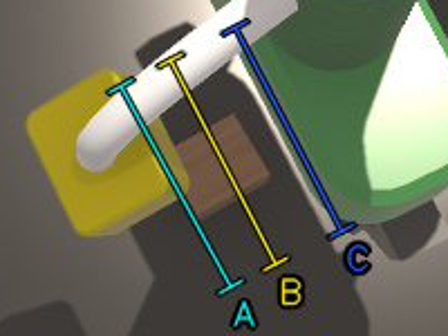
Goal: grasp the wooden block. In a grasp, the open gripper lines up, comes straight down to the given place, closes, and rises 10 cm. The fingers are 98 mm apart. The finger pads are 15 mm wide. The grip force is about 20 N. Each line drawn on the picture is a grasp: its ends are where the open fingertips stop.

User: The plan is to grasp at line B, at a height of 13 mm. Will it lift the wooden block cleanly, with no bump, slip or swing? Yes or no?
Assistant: Yes
